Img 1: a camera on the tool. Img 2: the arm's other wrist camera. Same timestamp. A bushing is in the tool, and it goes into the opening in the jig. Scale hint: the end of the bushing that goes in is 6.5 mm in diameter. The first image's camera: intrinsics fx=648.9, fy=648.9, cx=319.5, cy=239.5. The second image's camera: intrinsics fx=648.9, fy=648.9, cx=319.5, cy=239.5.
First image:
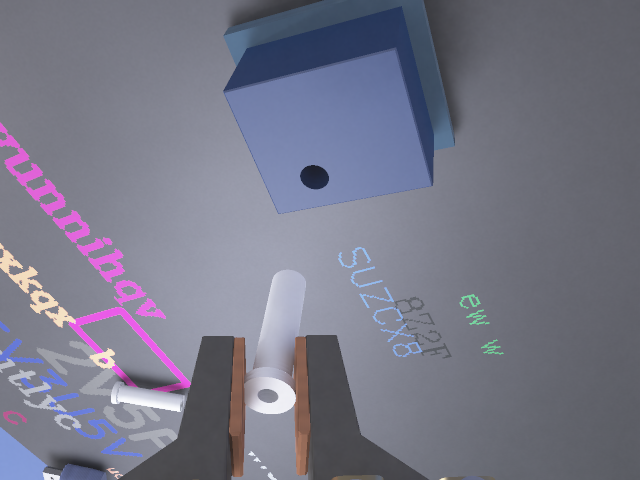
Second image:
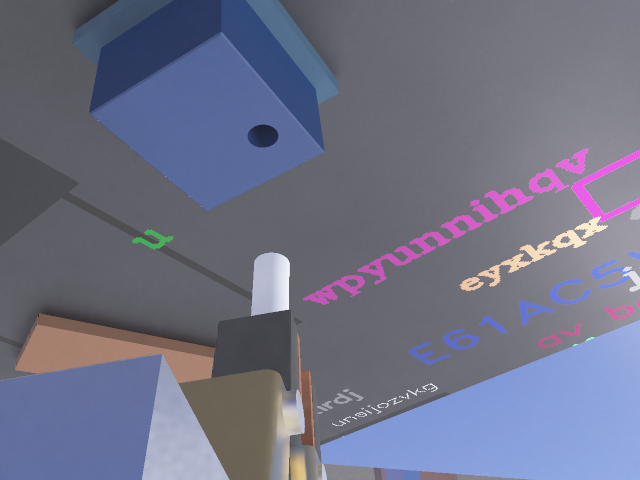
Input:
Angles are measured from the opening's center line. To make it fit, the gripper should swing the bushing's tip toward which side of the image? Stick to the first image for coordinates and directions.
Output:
Right
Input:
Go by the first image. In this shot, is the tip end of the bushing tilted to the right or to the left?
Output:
It's tilted to the left.
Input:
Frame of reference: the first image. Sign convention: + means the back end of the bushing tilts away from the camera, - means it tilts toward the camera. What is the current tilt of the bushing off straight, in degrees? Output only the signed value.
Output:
-4
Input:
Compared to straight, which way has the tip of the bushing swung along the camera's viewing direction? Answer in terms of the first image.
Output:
Away from the camera
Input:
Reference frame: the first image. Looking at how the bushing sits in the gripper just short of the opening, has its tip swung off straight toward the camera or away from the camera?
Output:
Its tip has swung 4° away from the camera.
